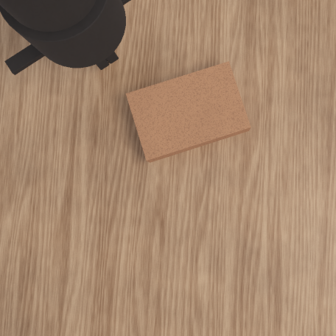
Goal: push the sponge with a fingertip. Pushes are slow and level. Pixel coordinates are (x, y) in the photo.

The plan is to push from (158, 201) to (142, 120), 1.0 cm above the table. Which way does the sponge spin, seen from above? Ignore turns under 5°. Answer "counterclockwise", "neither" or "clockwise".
clockwise
